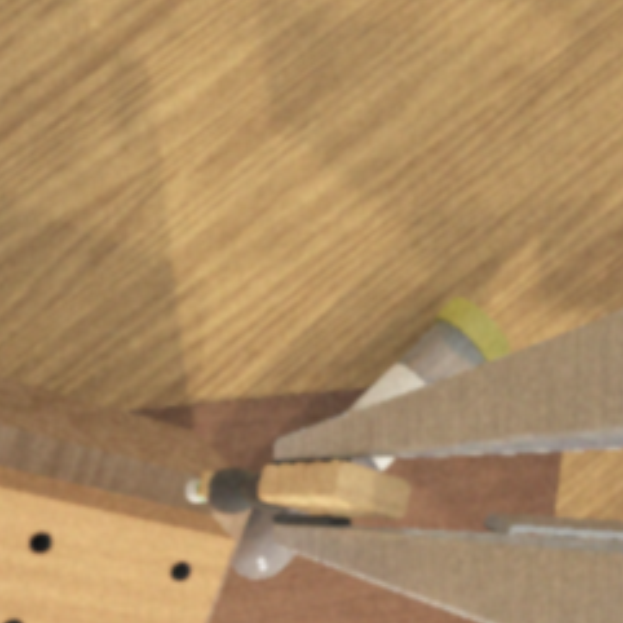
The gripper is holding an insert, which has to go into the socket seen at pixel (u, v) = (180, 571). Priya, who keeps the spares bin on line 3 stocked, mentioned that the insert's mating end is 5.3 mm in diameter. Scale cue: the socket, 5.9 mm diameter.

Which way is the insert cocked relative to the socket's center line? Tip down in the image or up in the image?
down

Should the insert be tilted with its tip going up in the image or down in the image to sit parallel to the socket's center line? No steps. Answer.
up

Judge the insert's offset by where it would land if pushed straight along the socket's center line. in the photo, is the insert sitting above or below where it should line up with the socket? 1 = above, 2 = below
1

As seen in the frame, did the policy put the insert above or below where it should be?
Above

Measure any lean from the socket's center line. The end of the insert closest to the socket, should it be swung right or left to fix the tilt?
It should be swung right.

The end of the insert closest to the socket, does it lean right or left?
It leans left.
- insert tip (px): [195, 490]
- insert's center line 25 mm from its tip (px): [230, 490]
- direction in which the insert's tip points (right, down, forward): [-0.37, 0.00, 0.93]
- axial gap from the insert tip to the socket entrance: 13 mm
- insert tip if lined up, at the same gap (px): [195, 592]
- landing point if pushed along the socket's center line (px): [180, 473]
